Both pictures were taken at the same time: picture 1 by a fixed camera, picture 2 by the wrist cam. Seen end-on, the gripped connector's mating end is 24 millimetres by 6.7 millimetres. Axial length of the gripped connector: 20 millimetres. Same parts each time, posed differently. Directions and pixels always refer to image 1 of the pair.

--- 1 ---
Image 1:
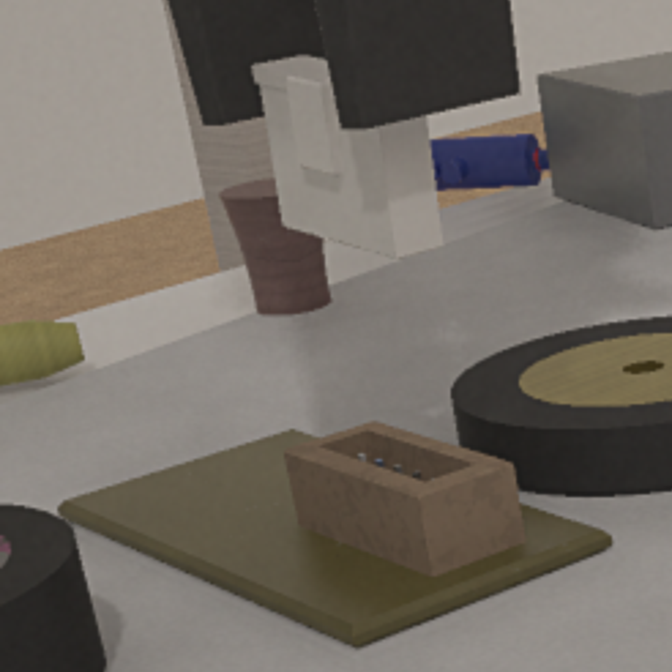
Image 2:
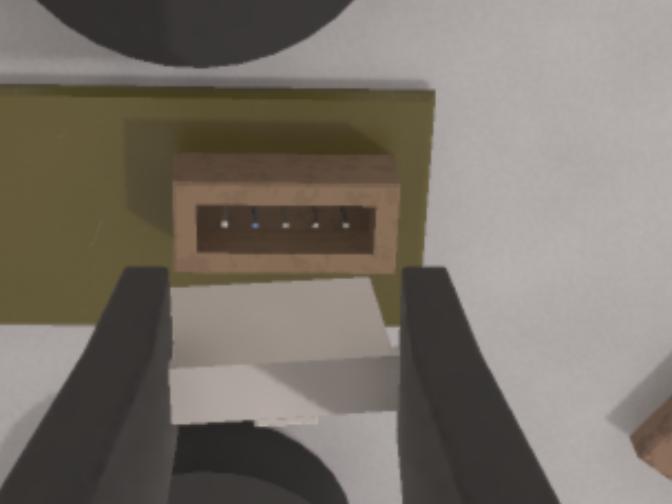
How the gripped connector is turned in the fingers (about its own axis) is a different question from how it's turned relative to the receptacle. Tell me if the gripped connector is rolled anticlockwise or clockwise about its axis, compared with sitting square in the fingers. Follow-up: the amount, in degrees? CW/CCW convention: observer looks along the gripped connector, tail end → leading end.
0°
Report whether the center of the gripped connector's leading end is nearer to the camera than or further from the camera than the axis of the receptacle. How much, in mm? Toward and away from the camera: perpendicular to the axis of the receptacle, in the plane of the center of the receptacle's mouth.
further, 3.6 mm
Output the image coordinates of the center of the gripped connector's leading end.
(361, 237)
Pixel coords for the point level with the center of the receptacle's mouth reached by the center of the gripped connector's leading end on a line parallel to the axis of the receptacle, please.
(399, 445)
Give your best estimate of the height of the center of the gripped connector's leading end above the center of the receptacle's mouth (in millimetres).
26.6 mm

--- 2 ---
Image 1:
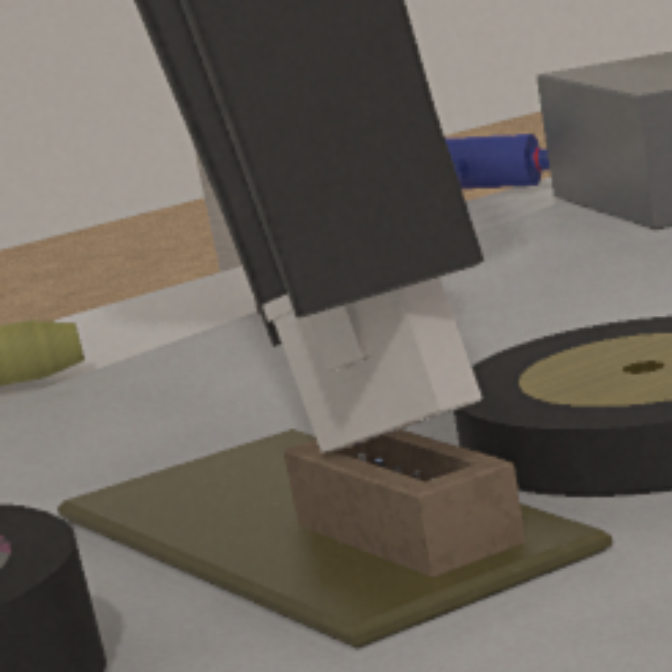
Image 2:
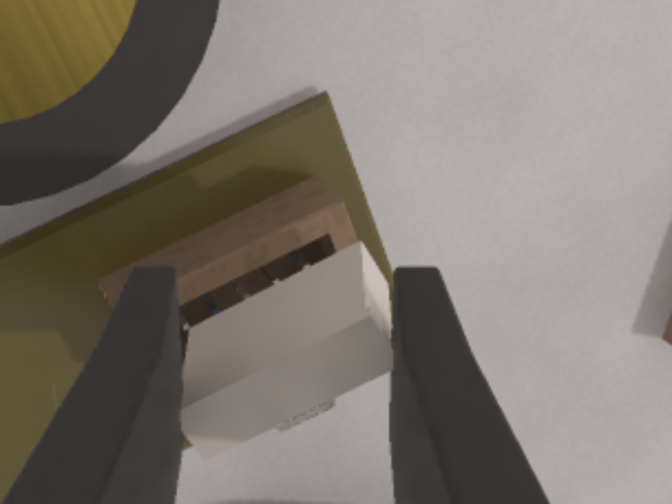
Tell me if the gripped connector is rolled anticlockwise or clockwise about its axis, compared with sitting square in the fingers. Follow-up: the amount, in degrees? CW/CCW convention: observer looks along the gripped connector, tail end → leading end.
anticlockwise, 30°
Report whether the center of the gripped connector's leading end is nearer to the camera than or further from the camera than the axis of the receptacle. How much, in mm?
nearer, 3.3 mm
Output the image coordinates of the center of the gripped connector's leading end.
(401, 427)
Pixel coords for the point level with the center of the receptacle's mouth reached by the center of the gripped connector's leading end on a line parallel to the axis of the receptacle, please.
(407, 461)
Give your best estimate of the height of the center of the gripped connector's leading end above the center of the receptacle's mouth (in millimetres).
4.3 mm

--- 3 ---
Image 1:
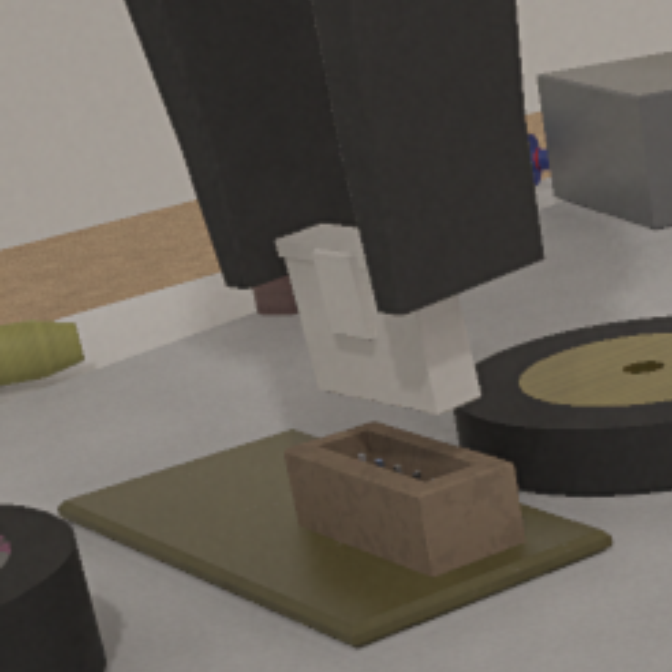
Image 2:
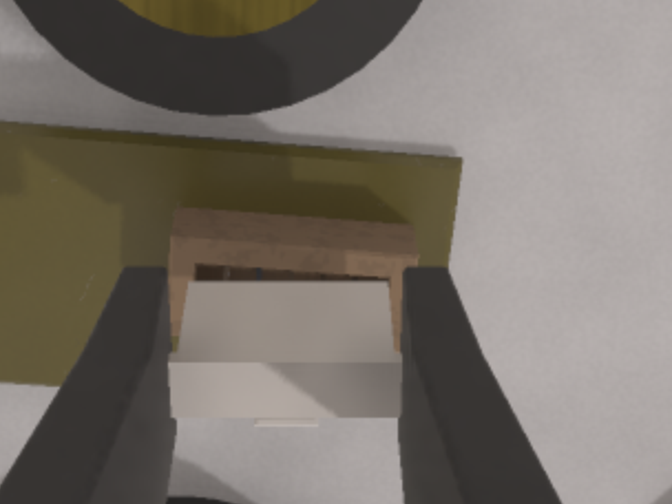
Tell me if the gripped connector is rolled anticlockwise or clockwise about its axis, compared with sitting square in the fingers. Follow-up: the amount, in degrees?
0°
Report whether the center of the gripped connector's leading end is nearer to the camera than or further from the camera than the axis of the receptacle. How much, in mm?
further, 1.4 mm
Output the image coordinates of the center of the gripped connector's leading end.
(398, 394)
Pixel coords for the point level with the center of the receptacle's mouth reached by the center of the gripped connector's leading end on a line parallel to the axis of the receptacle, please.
(408, 449)
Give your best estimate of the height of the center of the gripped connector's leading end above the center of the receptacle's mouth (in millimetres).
7.2 mm

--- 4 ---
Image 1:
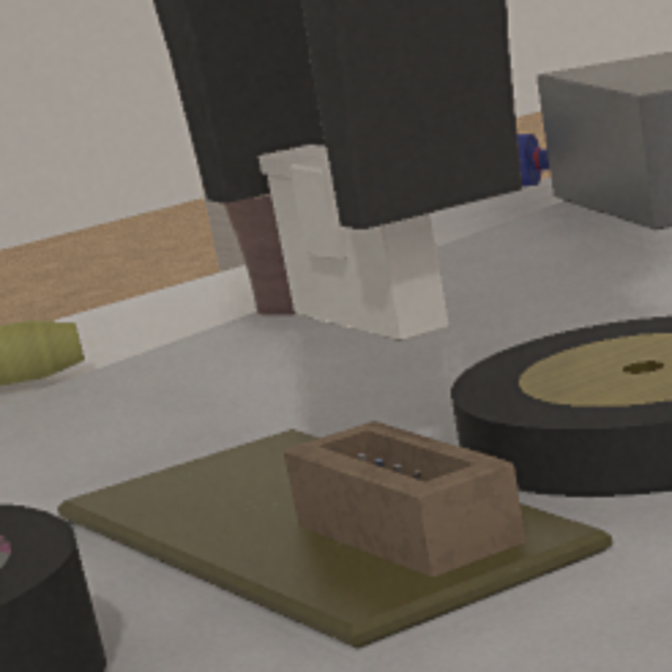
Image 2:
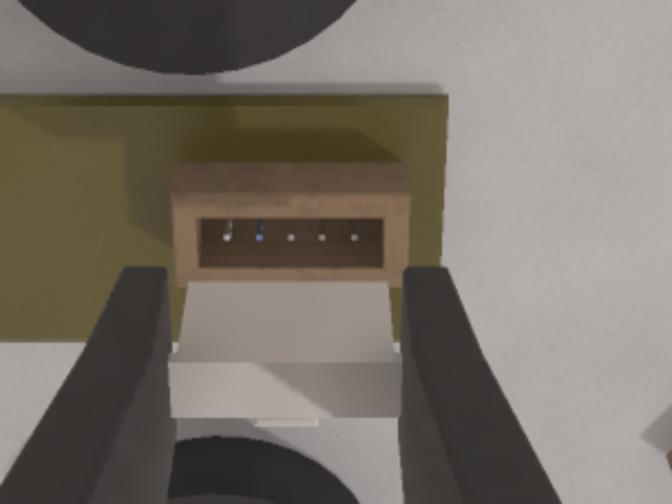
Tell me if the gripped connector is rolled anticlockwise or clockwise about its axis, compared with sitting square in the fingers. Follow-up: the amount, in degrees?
0°
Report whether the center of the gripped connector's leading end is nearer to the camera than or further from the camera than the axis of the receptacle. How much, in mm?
0.0 mm
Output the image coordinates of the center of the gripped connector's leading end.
(370, 321)
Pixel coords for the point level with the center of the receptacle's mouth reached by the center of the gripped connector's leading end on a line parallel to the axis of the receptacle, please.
(395, 455)
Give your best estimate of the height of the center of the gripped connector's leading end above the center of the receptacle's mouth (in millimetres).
17.1 mm

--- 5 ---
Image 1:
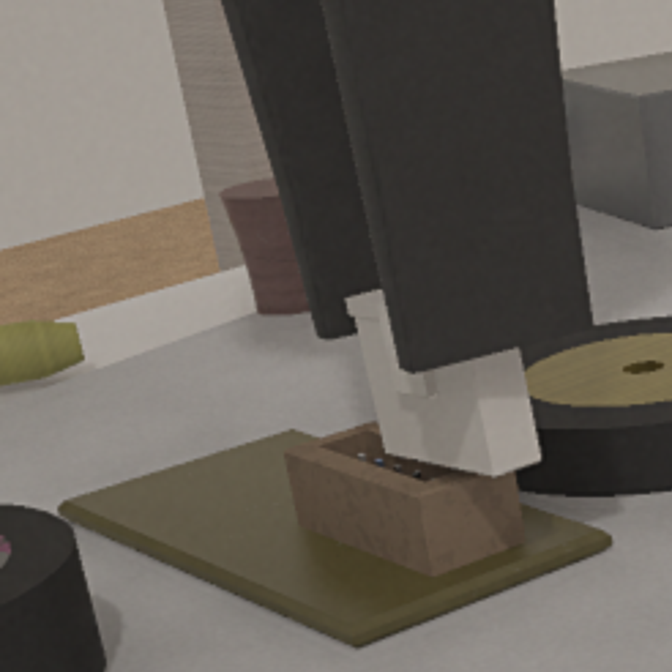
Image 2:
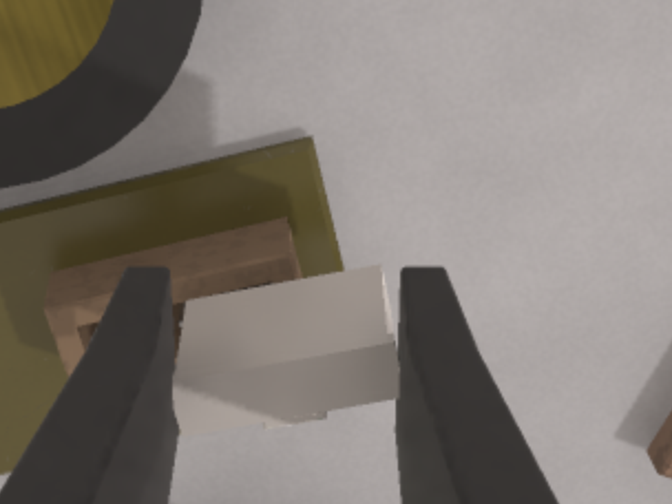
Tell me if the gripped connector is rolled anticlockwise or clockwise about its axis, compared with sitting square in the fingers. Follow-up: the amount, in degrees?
anticlockwise, 12°
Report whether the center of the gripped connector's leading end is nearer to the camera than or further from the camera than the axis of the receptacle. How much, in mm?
nearer, 11.3 mm
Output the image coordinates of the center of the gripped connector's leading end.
(461, 458)
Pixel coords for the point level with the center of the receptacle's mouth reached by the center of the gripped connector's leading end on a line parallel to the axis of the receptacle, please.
(464, 472)
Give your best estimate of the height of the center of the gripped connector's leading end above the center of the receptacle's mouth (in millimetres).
1.9 mm
